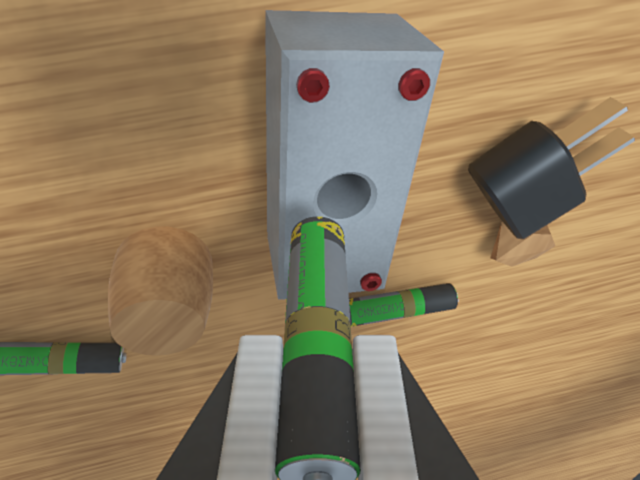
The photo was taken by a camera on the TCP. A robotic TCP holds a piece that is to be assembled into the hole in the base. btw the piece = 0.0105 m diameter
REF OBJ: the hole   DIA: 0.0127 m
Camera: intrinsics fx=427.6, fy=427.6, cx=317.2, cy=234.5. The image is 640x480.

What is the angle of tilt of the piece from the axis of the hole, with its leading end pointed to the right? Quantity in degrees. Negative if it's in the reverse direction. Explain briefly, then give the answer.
Leading end at x=317, y=235
30 mm back along its center line: x=317, y=371
If it were straight, that would be at x=357, y=368
The difference has a component of 38.4 px to the left
At about 6.81 px/mm, that's 38.4 / 6.81 = 5.6 mm
Its tail end leans asin(5.6 / 30) = 11° that way, so its leading end points to the right
Answer: 11

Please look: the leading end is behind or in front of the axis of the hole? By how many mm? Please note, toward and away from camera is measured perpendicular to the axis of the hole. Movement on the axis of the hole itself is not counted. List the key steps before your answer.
Leading end at x=317, y=235, hole at x=345, y=200
Gap along the axis ≈ 12.6 mm
Pushed straight in, it lands at x=306, y=198
Its miss has a component of 15.0 px toward the viewer
Scale that way ≈ 3.52 px/mm
Offset = 15.0 / 3.52 = 4.3 mm
Answer: in front, 4.3 mm
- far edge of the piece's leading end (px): x=324, y=253
